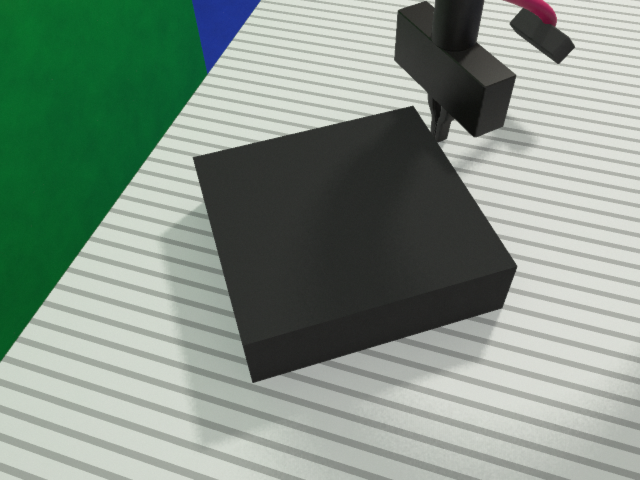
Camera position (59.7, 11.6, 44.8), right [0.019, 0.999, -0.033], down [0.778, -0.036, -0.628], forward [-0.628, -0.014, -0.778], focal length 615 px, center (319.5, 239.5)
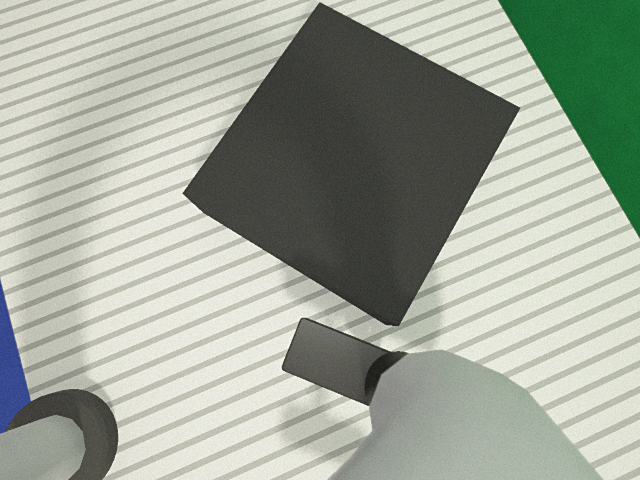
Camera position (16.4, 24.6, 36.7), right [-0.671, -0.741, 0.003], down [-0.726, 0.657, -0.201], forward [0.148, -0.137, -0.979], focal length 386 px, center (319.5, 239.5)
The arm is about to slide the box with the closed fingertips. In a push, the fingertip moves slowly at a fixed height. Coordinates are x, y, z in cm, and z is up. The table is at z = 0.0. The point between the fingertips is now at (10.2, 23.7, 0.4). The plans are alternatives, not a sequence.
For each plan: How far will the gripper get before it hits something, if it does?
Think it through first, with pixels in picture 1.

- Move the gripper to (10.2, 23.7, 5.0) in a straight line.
Path of the gripper's tip: (438, 136) to (443, 102)
Height above the table: 0.4 cm to 5.0 cm
Nothing is in the way.
Answer: All the way

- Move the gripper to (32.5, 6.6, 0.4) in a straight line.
Path of the gripper's tip: (438, 136) to (271, 322)
Height above the table: 0.4 cm to 0.4 cm
After 2.7 cm, the body of the gripper hits the box at (413, 105).
Answer: About 2.7 cm

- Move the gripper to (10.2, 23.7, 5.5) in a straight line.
Path of the gripper's tip: (438, 136) to (444, 97)
Height above the table: 0.4 cm to 5.5 cm
Nothing is in the way.
Answer: All the way

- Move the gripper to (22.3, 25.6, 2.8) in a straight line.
Path of the gripper's tip: (438, 136) to (481, 204)
Height above the table: 0.4 cm to 2.8 cm
Nothing is in the way.
Answer: All the way
